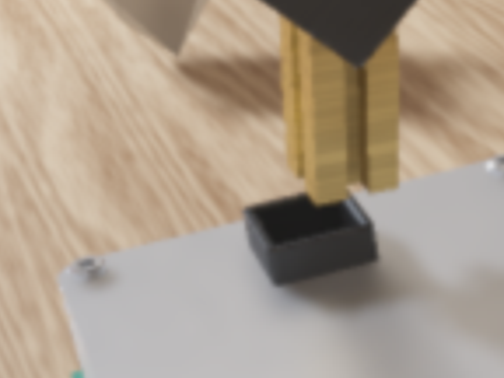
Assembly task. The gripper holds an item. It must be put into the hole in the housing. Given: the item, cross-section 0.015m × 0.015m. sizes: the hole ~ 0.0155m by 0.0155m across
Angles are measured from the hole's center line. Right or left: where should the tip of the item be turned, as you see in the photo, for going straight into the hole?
right

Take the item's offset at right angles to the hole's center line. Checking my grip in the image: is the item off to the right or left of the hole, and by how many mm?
Right, 7.2 mm

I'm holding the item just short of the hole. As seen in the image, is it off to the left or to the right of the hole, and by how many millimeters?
To the right, 7.2 mm

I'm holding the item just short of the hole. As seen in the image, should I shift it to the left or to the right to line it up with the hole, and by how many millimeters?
To the left, 7.2 mm
